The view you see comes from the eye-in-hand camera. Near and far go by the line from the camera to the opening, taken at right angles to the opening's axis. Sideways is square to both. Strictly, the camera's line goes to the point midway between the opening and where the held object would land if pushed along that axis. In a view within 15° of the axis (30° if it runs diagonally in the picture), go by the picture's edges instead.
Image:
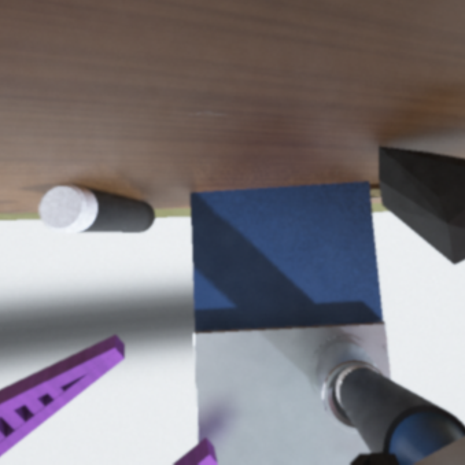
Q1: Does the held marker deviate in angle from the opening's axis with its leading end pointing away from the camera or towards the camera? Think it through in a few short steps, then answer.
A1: If it were straight, the held marker would be seen about 17° from end-on
It's seen about 9° from end-on
Its tail end leans 17 - 9 = 8° towards the camera, so its leading end points away from the camera
Final answer: away

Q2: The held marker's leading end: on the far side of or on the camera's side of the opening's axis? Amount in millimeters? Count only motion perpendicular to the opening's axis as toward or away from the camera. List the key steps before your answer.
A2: Leading end at [359, 390], opening at [356, 396]
Gap along the axis ≈ 2.2 mm
Pushed straight in, it lands at [358, 388]
Its miss has a component of 6.8 px towards the camera
Scale that way ≈ 3.62 px/mm
Offset = 6.8 / 3.62 = 1.9 mm
Final answer: camera's side, 1.9 mm

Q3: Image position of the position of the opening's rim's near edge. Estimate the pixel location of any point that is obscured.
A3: [345, 373]

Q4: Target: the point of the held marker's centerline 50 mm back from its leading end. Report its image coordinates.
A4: [390, 419]

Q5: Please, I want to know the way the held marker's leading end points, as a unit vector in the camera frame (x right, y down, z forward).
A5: [0.07, 0.34, 0.94]
